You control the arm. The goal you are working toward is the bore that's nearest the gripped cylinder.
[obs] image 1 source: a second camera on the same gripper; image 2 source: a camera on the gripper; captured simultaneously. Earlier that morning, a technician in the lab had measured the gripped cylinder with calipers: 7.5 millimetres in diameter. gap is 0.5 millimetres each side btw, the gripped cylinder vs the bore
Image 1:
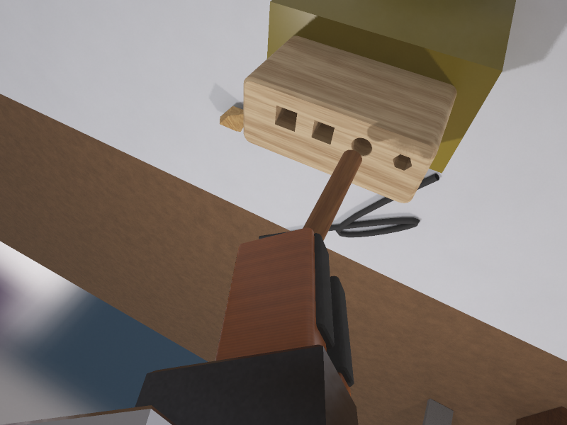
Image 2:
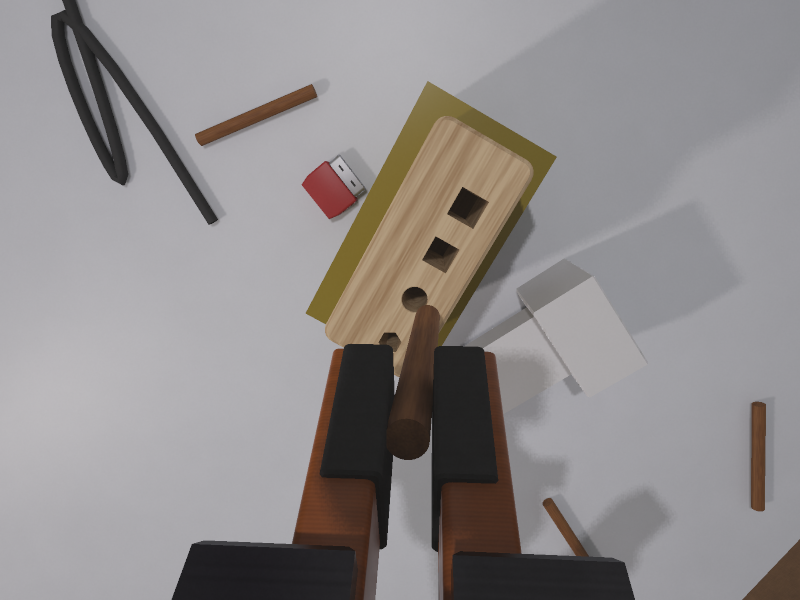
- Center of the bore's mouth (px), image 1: (361, 147)
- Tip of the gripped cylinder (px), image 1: (352, 158)
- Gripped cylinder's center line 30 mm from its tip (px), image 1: (323, 214)
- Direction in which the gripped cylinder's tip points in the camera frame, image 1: [0.42, -0.70, 0.57]
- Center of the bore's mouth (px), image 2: (414, 299)
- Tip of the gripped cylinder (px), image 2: (427, 316)
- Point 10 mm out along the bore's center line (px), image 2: (413, 307)
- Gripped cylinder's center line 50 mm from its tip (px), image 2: (416, 380)
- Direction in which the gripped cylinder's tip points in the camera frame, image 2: [0.10, -0.24, 0.97]
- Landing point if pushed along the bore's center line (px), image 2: (427, 305)
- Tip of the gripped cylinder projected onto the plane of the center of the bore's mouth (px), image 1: (363, 137)
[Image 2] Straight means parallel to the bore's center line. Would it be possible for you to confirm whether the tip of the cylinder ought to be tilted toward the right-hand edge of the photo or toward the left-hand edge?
It ought to be tilted toward the left-hand edge.
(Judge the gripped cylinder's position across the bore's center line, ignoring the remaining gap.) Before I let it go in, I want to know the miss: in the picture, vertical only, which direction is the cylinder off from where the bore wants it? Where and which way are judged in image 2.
Down
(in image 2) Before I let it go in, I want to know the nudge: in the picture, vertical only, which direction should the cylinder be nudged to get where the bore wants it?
Up
